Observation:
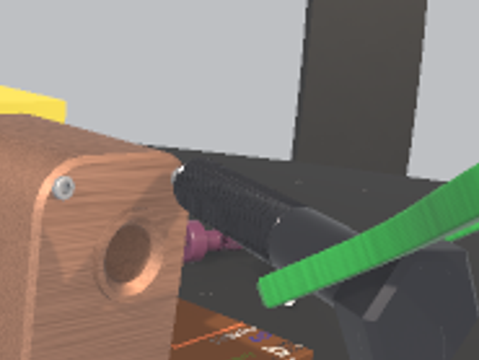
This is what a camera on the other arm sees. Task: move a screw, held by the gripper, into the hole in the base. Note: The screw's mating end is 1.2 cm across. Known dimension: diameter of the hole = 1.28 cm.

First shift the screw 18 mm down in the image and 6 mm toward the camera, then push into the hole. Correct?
Not yet. Tilt the screw's tail end 6° up in the image and 20° away from the camera, pivoting on its leading end. Then make that move, and push it straight in.
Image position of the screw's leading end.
(198, 184)
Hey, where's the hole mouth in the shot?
(134, 256)
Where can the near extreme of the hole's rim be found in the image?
(113, 250)
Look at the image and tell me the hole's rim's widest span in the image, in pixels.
62 px
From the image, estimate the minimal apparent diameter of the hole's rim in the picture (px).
43 px
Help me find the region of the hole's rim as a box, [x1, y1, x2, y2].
[111, 226, 157, 286]
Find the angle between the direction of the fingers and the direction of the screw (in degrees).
43°
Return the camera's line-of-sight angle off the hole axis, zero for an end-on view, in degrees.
46°
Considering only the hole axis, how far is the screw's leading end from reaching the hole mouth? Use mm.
5 mm
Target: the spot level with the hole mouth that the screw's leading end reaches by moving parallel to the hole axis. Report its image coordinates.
(182, 179)
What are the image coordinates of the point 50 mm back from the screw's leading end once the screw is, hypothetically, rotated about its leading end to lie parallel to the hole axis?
(399, 253)
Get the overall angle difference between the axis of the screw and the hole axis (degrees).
21°
